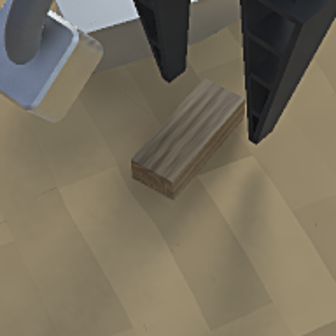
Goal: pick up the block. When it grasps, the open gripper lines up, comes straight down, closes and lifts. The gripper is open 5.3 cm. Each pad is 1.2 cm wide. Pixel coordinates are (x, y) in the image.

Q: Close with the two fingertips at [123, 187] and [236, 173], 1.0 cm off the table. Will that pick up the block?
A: No
